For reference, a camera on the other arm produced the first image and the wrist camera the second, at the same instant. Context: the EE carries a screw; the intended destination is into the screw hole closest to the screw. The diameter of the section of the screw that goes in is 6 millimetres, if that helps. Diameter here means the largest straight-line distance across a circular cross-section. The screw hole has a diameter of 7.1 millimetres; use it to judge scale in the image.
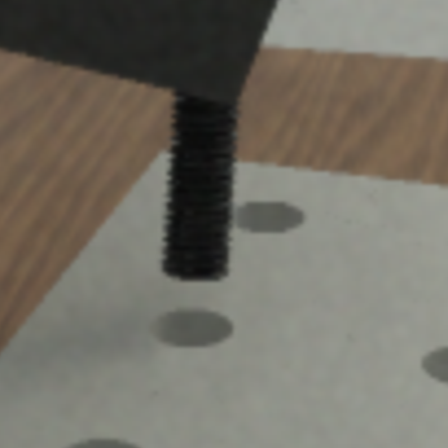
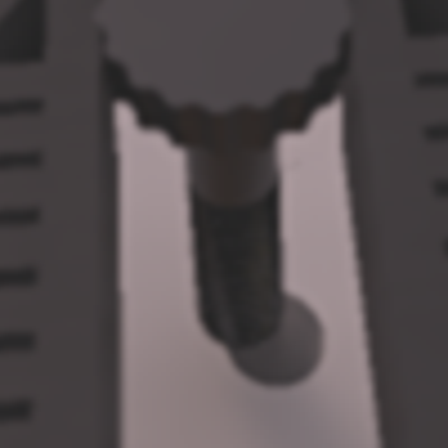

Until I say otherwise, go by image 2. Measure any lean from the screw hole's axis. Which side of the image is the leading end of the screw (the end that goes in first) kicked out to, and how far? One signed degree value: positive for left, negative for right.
-10.7°
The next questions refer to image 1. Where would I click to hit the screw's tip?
(194, 272)
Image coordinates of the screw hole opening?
(191, 328)
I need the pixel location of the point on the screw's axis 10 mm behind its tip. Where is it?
(202, 156)
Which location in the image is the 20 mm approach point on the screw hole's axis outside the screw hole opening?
(193, 104)
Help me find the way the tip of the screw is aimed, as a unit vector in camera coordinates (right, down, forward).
[-0.07, 1.00, 0.07]
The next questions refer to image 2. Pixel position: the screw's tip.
(240, 311)
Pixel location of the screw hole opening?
(274, 338)
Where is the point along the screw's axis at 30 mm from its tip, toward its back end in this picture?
(227, 62)
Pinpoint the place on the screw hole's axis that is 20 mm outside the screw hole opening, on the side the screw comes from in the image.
(328, 204)
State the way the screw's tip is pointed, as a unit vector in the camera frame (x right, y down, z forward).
[0.02, 0.66, 0.75]
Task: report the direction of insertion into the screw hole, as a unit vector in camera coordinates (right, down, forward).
[-0.16, 0.61, 0.78]
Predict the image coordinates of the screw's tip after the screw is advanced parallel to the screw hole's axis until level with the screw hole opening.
(232, 333)
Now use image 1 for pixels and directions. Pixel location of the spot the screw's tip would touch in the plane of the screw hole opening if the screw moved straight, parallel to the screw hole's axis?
(194, 312)
